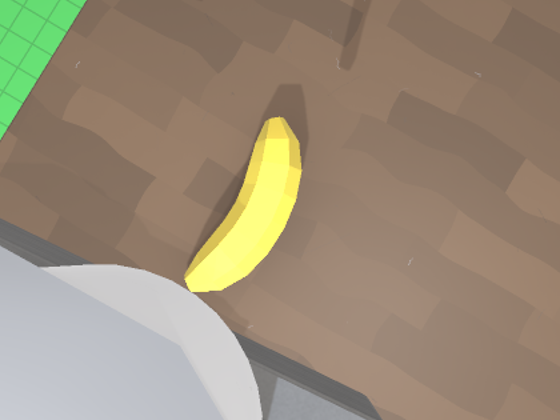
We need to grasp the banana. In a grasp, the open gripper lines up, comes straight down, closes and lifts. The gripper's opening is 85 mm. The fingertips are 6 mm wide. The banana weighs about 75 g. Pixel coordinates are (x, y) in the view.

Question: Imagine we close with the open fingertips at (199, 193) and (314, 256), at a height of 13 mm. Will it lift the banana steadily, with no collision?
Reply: Yes.
